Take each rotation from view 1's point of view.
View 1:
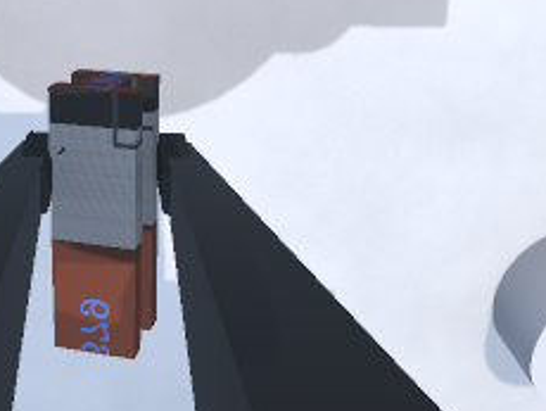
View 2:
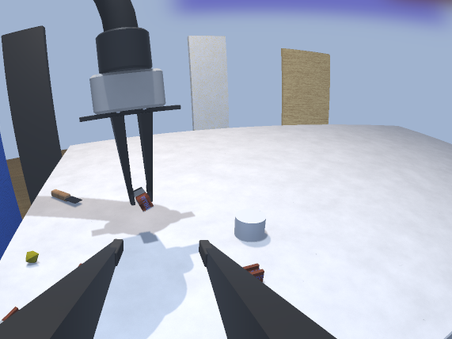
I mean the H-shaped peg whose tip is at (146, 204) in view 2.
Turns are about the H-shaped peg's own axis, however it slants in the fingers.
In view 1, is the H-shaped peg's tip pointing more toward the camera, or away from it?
away
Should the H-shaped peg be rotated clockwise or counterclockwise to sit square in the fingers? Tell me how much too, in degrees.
18 deg counterclockwise
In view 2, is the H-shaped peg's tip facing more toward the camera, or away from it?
toward
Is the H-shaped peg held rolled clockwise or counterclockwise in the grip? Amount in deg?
18 deg clockwise
